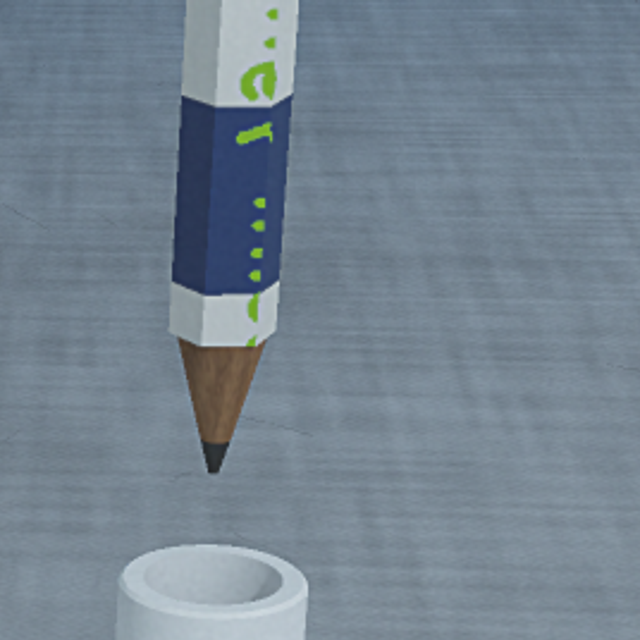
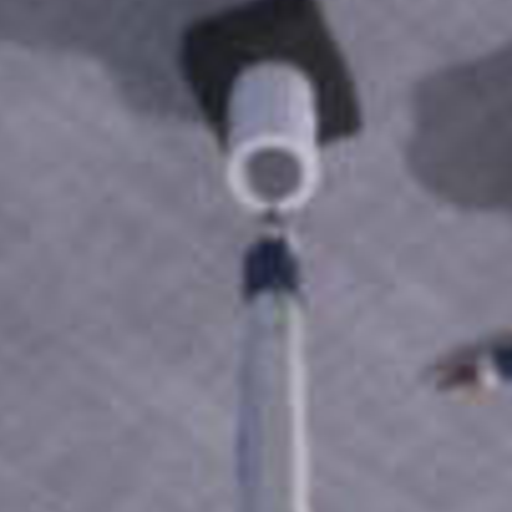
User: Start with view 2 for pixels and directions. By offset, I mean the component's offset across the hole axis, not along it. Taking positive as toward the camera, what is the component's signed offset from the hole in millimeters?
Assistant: -0.7 mm
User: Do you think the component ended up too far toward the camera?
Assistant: No
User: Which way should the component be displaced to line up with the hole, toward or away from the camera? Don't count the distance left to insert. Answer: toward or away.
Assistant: toward
